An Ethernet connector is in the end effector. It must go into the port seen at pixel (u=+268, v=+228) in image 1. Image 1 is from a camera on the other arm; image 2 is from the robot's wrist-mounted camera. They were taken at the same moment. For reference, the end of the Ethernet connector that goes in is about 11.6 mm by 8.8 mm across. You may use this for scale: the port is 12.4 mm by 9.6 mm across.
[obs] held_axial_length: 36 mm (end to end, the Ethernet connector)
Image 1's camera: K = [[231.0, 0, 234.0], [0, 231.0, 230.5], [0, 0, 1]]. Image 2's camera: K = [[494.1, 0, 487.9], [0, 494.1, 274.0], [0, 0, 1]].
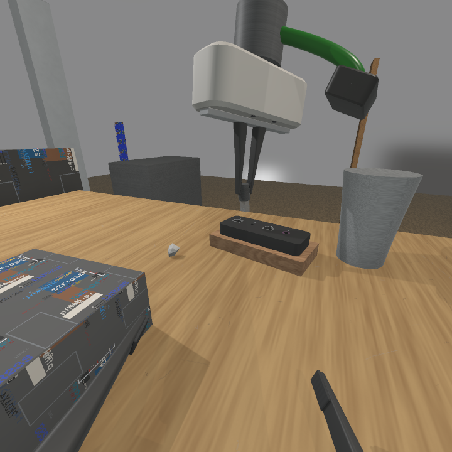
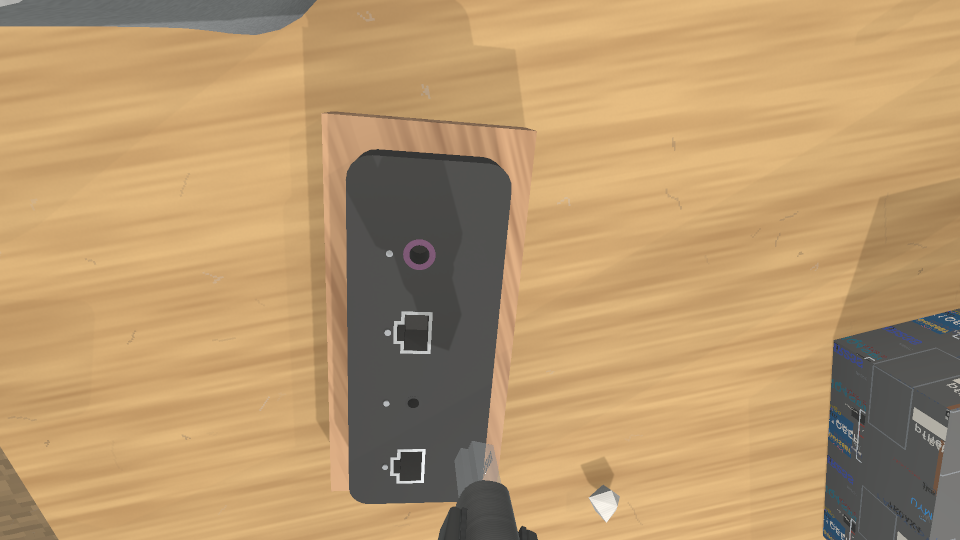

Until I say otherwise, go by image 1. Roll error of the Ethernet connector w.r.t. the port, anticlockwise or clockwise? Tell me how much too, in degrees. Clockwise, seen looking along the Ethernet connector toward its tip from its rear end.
clockwise, 17 degrees

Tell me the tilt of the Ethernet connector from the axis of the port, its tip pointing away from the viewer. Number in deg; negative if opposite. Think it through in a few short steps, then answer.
If it were straight, the Ethernet connector would be seen about 73° from end-on
It's seen about 74° from end-on
Its rear end leans 74 - 73 = 1° away from the viewer, so its tip points toward the viewer
So: -1

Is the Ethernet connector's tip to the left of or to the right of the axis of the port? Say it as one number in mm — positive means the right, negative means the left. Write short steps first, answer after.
Tip at (244,211), port at (268,228)
Gap along the axis ≈ 24.1 mm
Pushed straight in, it lands at (244,227)
Its miss has a component of 24.1 px to the left
Scale that way ≈ 0.73 px/mm
Offset = 24.1 / 0.73 = 33.0 mm
So: -33.0

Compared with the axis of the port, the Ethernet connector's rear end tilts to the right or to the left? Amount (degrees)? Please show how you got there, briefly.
Tip at (244,211)
30 mm back along its center line: (243,188)
If it were straight, that would be at (245,188)
The difference has a component of 2.1 px to the left
At about 0.78 px/mm, that's 2.1 / 0.78 = 2.7 mm
Its rear end leans asin(2.7 / 30) = 5° that way, so its tip points to the right
So: left, 5 degrees
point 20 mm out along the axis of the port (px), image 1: (269,214)
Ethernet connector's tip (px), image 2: (475,457)
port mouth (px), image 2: (416,333)
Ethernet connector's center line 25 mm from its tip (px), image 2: (487,533)
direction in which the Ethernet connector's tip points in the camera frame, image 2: [-0.15, -0.42, 0.90]
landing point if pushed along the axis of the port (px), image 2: (468,408)

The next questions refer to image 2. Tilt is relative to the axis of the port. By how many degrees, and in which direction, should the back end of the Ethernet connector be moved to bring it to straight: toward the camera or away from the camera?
5°, toward the camera

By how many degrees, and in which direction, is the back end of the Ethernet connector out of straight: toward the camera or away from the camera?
5°, away from the camera
